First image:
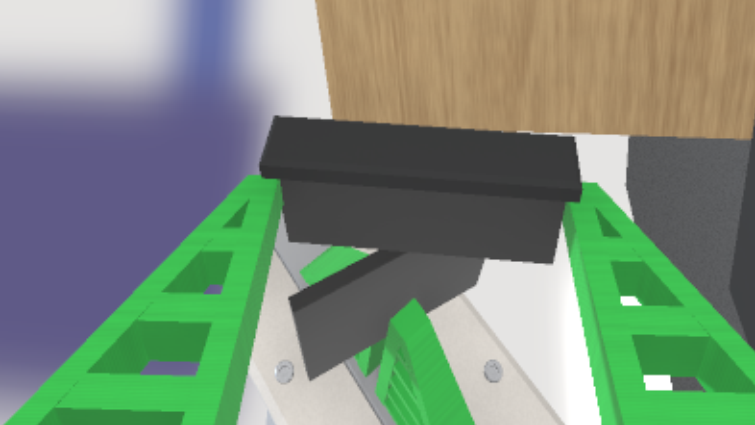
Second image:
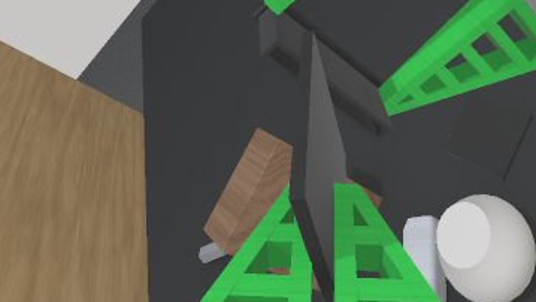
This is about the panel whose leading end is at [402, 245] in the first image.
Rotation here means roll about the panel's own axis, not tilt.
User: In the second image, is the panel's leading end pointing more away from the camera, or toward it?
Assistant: away
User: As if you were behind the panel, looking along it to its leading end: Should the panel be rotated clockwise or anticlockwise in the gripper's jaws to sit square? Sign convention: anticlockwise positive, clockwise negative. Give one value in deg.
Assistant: -12.1
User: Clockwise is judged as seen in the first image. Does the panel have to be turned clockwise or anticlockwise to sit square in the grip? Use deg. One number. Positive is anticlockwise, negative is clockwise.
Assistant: 12.1
